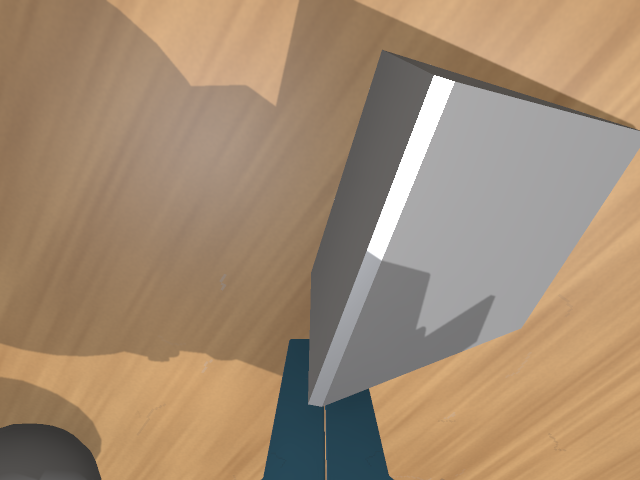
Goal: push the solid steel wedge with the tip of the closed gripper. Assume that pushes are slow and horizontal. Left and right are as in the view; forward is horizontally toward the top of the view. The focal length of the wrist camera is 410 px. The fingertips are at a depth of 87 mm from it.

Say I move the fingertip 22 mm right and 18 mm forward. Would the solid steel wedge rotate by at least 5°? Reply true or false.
true

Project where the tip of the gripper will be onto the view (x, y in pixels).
[439, 313]

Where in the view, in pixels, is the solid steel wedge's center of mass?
[444, 225]

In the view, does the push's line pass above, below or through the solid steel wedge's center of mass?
Below it
